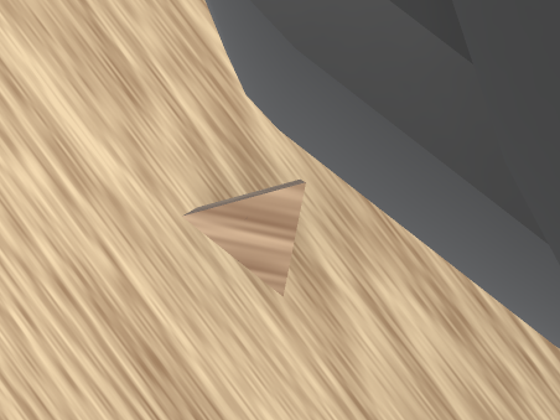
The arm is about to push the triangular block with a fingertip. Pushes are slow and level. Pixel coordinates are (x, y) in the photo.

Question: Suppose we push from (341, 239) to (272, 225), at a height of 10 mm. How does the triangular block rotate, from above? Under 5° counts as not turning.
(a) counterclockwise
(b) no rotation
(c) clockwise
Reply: b
